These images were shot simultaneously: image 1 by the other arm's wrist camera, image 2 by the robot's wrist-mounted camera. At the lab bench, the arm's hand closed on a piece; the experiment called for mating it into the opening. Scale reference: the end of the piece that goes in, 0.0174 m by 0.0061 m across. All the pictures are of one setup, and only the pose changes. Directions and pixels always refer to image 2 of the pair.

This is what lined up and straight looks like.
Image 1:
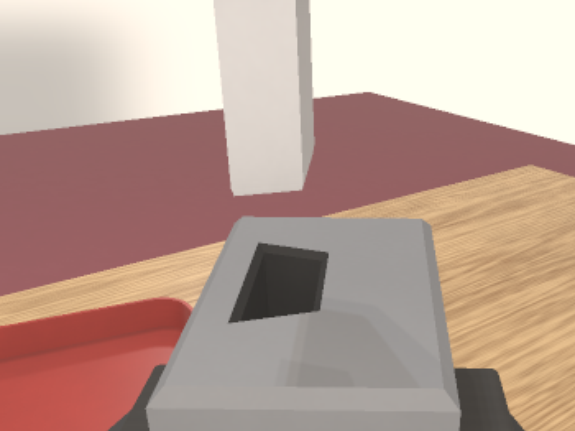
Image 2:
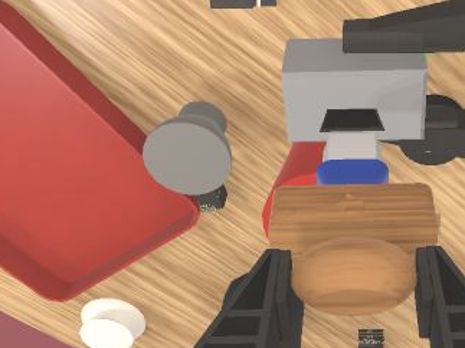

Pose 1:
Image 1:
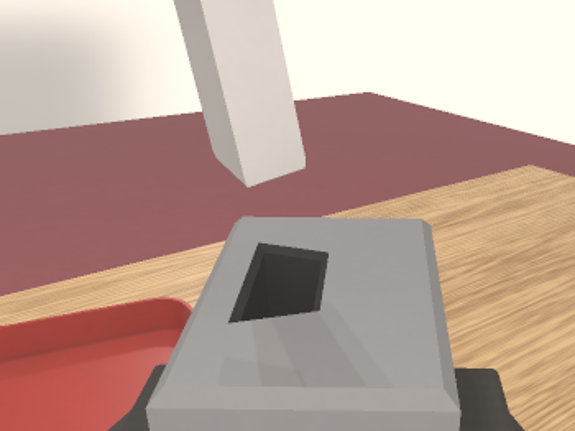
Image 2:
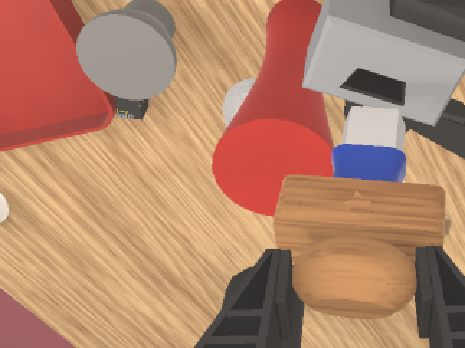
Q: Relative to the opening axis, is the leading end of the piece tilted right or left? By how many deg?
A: Right, 6 degrees

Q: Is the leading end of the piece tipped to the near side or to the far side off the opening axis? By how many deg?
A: Near side, 8 degrees

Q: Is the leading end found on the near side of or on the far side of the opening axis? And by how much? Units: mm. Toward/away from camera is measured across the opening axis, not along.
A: Far side, 1.6 mm
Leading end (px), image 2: [375, 114]
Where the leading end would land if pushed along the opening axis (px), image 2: [374, 90]
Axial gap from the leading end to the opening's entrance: 11.9 mm

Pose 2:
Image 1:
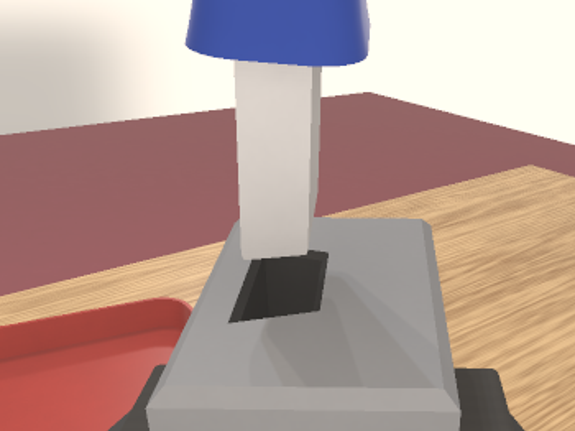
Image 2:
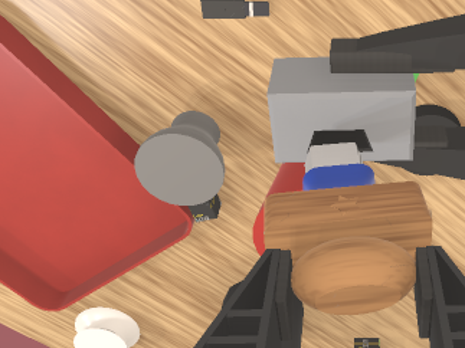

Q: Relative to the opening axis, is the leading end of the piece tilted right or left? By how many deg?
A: Left, 6 degrees

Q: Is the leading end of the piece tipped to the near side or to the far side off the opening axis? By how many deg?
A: Far side, 4 degrees

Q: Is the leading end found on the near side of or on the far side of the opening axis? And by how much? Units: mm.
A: Far side, 0.1 mm
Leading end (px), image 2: [333, 152]
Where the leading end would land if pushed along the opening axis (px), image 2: [333, 141]
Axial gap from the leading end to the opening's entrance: 5.4 mm

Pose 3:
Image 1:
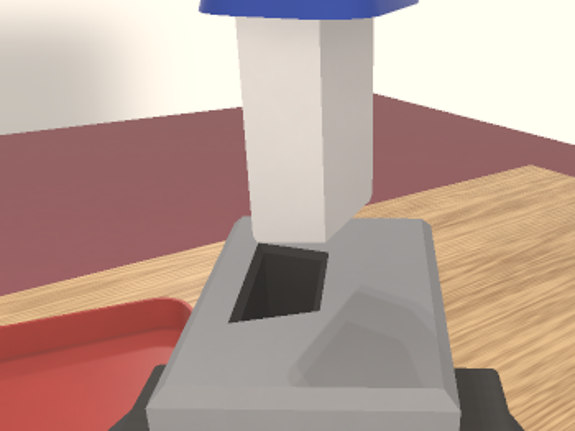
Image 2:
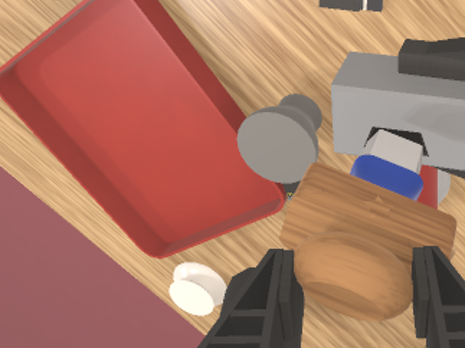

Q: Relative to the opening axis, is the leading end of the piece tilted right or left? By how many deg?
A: 0 degrees

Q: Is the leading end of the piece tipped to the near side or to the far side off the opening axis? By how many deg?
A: 0 degrees

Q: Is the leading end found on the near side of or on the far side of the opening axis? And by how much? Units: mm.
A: Near side, 4.6 mm
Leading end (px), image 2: [398, 144]
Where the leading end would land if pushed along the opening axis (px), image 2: [402, 130]
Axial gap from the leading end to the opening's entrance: 7.4 mm
